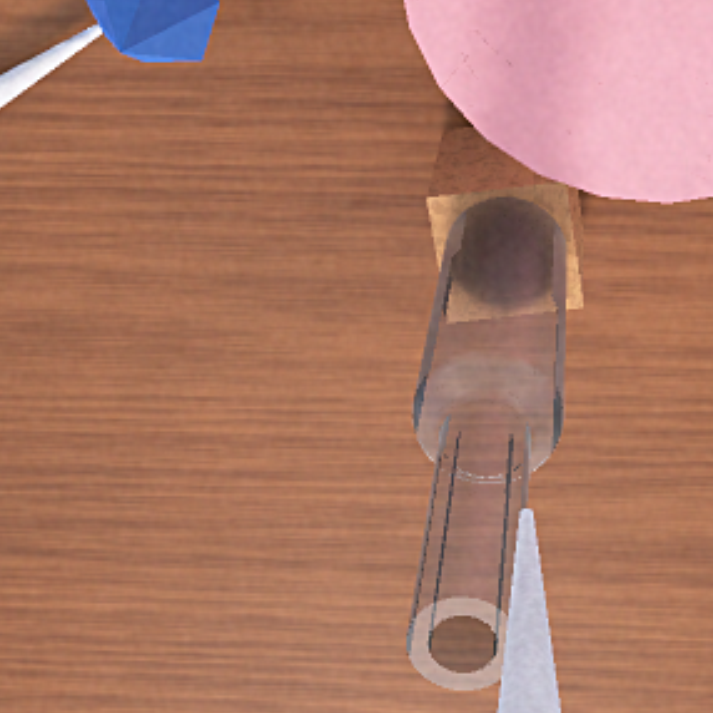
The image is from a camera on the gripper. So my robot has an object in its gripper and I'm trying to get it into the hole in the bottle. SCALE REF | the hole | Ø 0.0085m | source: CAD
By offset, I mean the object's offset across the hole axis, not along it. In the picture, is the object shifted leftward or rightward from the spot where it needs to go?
It's shifted rightward.

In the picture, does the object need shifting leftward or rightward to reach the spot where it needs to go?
It needs shifting leftward.

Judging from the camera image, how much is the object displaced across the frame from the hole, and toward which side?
6.1 mm toward the right

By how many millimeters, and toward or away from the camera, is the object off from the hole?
24.0 mm toward the camera.

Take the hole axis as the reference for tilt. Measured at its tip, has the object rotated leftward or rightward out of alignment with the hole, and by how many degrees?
Leftward, 2°

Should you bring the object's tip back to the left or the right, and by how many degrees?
The right, 2°

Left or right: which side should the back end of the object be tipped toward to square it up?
Left
